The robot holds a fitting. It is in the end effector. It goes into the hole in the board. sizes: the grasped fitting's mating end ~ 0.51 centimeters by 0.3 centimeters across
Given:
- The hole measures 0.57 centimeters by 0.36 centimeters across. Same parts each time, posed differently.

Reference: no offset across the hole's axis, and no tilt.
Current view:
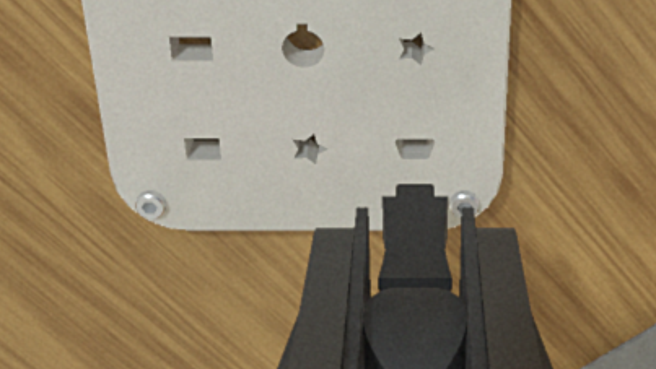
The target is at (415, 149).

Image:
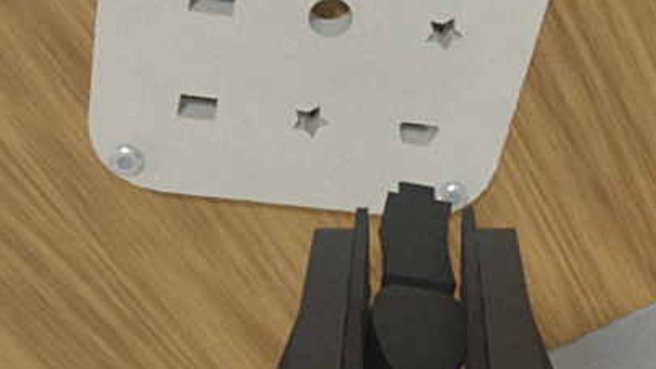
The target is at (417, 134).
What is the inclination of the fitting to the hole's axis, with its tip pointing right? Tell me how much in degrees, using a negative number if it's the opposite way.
5.5
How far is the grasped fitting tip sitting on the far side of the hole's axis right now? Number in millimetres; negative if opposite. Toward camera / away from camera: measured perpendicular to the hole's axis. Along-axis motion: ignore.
3.3
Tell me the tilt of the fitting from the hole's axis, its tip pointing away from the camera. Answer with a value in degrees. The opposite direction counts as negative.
2.4

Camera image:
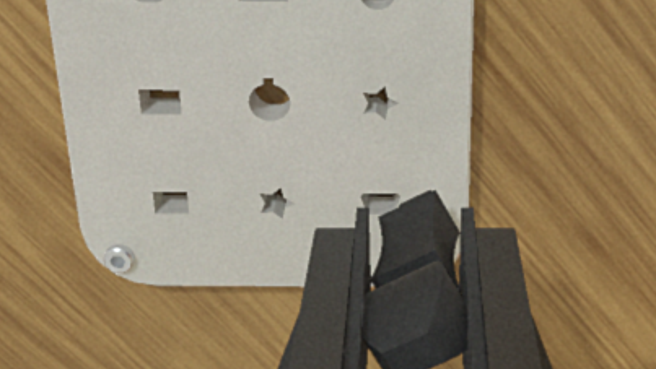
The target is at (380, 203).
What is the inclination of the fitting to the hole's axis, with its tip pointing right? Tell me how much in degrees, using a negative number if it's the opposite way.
1.1
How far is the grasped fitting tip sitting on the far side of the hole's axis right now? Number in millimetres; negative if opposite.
-5.5
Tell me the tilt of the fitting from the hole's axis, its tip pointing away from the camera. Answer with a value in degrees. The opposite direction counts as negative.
5.9

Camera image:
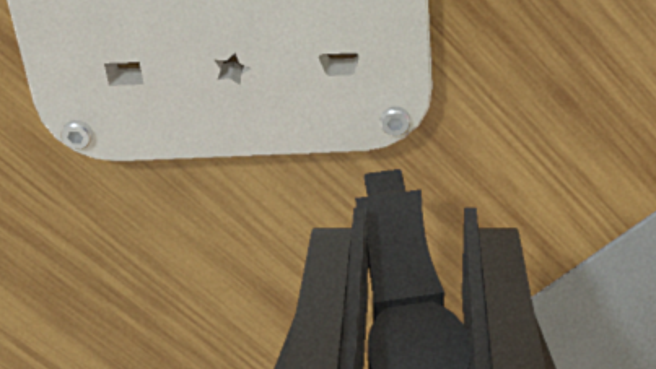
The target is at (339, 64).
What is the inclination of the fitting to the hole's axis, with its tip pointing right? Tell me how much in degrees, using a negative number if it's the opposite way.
-11.2
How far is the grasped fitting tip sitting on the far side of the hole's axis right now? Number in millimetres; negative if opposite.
9.0
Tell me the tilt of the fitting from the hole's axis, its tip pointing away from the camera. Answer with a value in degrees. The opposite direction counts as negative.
-13.3

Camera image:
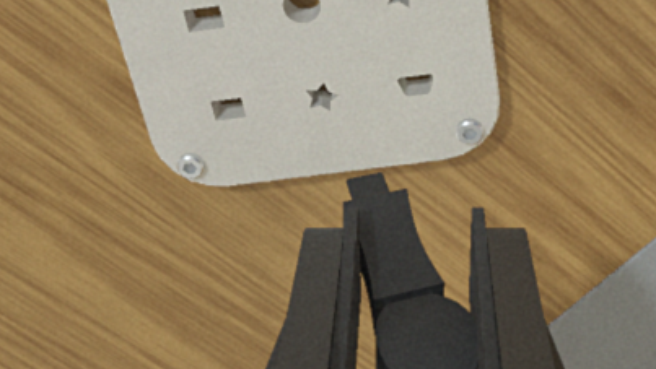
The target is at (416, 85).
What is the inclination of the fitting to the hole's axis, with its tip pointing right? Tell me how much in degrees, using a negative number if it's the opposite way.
-17.5
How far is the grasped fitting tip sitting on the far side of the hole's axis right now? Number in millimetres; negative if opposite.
-1.0
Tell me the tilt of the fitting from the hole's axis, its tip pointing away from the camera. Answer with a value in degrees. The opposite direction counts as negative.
-10.3
